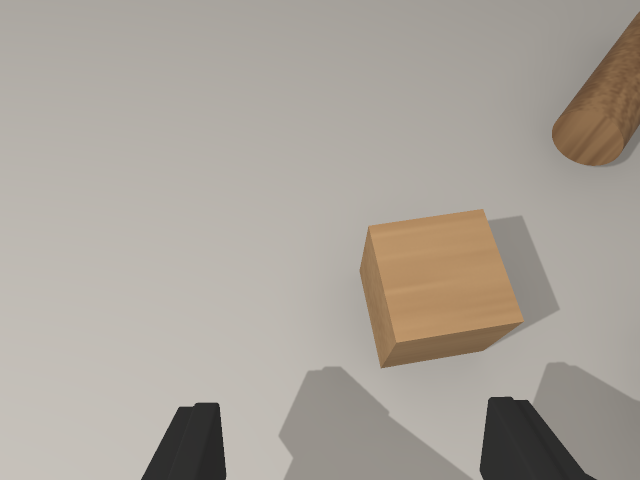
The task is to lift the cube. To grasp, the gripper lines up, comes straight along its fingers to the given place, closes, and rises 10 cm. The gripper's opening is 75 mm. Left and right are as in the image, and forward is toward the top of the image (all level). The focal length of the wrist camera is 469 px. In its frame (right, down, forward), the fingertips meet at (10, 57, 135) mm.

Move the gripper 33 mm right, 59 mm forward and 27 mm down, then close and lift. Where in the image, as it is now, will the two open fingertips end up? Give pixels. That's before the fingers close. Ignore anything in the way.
(332, 280) and (521, 277)

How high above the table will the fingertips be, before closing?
19 mm

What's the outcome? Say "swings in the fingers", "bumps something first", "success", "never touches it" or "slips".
success
